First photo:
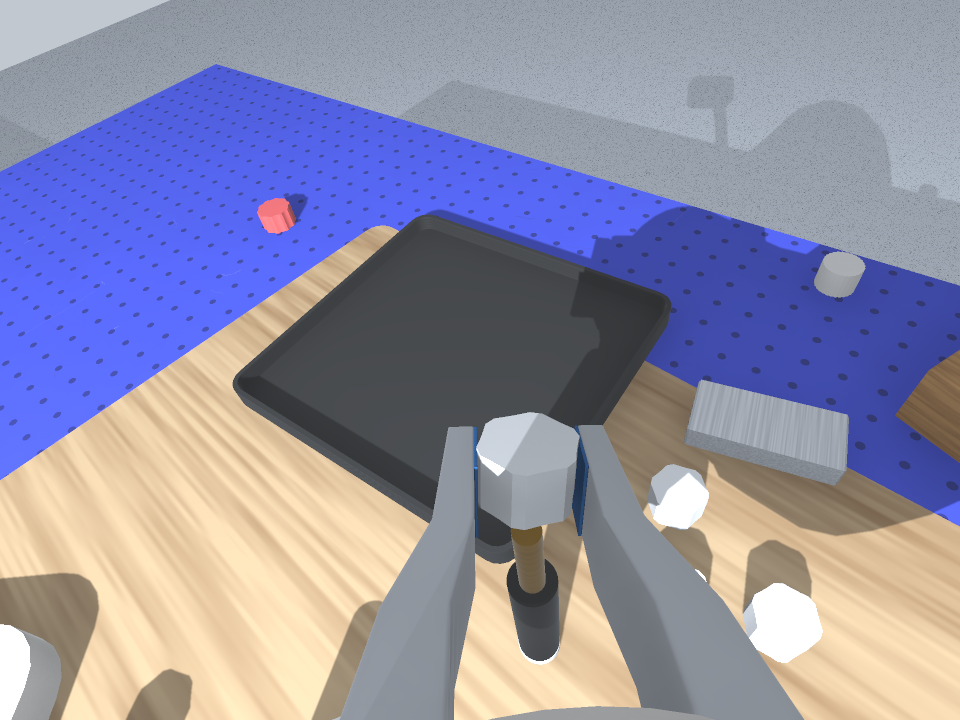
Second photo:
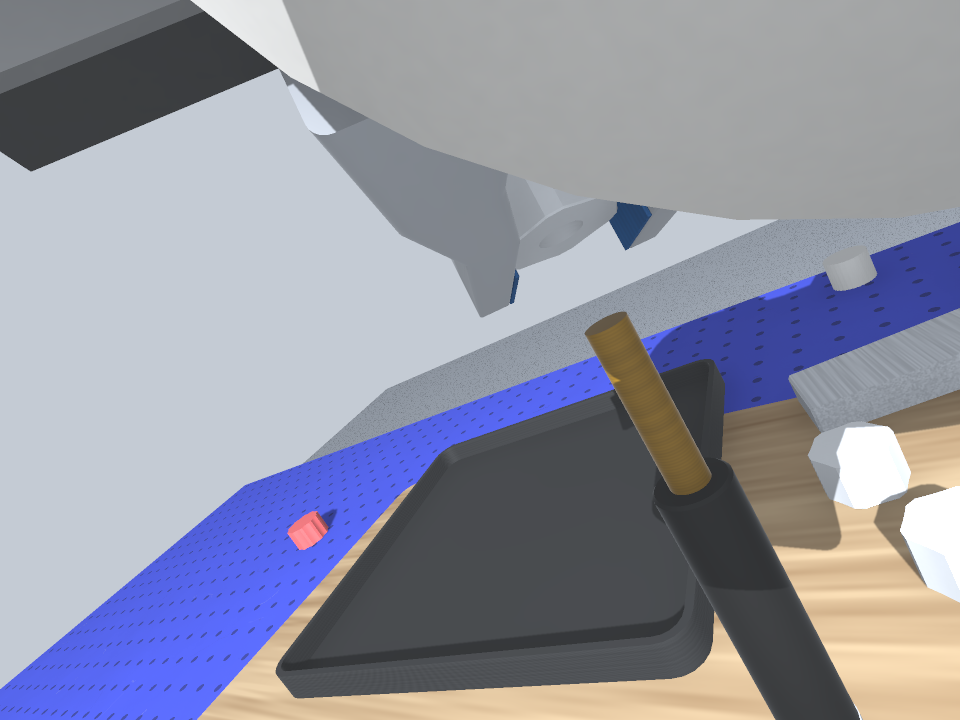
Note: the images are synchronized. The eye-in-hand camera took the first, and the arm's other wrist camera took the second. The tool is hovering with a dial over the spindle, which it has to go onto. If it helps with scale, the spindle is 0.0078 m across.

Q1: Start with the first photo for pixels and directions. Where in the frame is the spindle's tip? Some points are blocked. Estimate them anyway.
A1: [526, 530]
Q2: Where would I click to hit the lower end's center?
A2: [526, 494]
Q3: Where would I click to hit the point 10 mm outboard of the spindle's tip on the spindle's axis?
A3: [524, 512]
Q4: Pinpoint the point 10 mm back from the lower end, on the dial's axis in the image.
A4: [527, 459]
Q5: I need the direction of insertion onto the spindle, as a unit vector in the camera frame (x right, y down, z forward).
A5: [0.11, 0.65, 0.76]
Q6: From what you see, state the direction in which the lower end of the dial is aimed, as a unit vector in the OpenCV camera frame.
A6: [0.01, 0.88, 0.48]
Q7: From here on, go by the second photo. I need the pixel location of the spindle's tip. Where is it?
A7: [605, 323]
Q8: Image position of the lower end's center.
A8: [561, 234]
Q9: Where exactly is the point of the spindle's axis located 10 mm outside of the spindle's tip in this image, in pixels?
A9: [577, 271]
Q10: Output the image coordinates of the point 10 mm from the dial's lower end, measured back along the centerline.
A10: [534, 184]
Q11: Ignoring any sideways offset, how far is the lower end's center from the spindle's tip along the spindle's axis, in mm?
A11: 16.6 mm
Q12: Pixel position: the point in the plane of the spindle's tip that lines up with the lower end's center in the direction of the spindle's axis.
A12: [607, 320]
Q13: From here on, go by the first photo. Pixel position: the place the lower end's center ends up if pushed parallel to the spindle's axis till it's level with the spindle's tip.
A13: [529, 525]
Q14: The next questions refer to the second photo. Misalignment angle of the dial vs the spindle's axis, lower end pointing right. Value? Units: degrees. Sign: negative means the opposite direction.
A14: 0
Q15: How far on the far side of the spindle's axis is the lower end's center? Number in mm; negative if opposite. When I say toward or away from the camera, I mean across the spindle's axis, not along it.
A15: +1.4
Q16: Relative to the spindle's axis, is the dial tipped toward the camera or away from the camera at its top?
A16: away
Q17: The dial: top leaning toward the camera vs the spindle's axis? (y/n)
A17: no
